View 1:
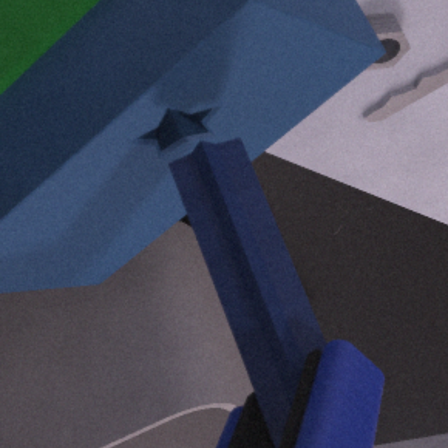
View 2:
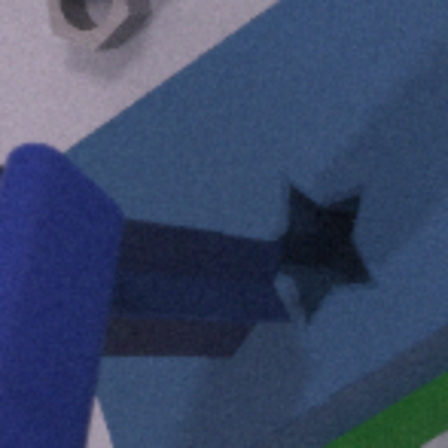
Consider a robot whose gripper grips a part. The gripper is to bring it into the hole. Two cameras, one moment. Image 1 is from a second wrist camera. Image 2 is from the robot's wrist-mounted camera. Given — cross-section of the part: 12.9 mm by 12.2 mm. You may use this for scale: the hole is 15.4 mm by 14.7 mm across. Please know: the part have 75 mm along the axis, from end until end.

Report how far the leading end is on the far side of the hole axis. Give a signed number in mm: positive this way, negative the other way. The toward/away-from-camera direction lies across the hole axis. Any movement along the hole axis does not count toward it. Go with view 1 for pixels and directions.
-5.0

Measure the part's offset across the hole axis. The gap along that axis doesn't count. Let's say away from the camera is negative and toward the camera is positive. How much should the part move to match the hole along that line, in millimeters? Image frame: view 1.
-5.0 mm

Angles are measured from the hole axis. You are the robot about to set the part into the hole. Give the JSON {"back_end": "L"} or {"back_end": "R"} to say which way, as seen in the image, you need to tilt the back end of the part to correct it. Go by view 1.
{"back_end": "R"}

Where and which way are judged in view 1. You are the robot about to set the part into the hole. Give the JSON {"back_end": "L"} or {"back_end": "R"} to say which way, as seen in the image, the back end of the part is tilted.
{"back_end": "L"}

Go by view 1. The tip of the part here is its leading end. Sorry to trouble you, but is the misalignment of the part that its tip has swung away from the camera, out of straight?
No
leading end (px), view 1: (206, 154)
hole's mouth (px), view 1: (179, 130)
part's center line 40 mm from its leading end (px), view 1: (289, 362)
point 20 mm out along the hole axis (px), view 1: (220, 220)
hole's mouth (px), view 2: (313, 248)
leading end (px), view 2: (244, 290)
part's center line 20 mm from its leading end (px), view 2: (143, 281)
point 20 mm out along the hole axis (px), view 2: (216, 241)
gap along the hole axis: 9.2 mm
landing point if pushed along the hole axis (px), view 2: (288, 291)
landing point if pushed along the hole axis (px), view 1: (187, 113)

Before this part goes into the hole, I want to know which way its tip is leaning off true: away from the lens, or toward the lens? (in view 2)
Away from the lens

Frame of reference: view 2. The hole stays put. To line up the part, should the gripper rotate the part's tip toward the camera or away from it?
Rotate the tip 3.1° toward the camera.
